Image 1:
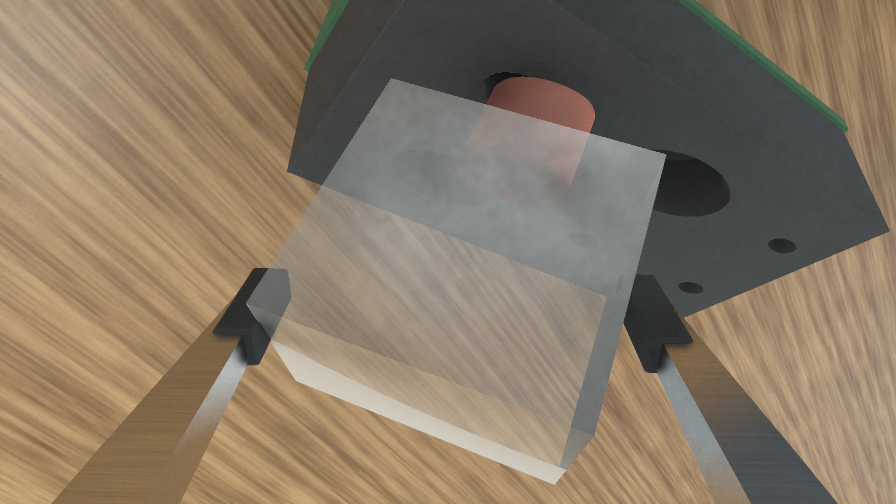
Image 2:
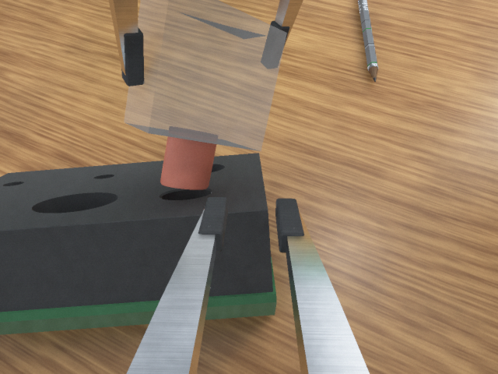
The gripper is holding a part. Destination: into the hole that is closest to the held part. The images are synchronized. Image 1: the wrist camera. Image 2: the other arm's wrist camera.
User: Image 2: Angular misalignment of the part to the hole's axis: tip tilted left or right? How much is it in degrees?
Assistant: 19° left
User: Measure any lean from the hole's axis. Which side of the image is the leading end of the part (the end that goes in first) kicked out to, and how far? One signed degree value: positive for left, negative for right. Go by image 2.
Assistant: 19°
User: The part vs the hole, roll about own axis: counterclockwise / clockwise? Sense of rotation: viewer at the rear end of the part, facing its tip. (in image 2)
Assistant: counterclockwise
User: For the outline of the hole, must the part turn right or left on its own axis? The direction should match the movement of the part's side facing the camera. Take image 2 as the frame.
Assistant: left
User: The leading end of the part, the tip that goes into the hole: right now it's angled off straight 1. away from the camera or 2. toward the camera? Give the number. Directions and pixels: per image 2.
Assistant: 2
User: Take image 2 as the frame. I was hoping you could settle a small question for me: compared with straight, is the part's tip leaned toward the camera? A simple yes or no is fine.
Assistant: Yes
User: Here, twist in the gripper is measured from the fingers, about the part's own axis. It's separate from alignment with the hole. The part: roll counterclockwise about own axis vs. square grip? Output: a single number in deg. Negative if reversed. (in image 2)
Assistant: 0
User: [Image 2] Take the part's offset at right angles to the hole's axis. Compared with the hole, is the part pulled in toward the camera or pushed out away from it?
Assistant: Pulled in
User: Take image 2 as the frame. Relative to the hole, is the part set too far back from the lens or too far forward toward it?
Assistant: Too far forward toward the lens, 8.7 mm.
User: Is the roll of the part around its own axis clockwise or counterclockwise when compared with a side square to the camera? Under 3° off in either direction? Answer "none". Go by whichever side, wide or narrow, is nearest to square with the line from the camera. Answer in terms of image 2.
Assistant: counterclockwise
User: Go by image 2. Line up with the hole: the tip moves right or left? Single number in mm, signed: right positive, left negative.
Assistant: -0.2
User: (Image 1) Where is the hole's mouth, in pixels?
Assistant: (526, 103)
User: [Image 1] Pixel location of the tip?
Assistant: (544, 100)
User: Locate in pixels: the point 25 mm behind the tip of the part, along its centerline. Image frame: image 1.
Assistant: (512, 176)
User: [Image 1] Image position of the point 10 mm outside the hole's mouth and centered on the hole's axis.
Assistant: (528, 132)
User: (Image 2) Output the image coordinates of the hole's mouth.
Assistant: (185, 193)
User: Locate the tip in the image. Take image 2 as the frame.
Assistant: (185, 186)
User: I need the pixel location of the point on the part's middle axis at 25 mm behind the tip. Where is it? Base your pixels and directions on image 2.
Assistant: (194, 135)
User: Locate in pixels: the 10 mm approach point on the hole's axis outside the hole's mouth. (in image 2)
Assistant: (182, 175)
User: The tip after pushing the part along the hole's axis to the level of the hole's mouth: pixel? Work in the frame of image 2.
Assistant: (187, 200)
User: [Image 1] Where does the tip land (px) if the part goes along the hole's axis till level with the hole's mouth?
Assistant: (542, 78)
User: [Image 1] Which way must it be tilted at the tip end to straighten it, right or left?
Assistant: left
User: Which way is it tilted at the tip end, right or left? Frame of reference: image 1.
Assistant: right
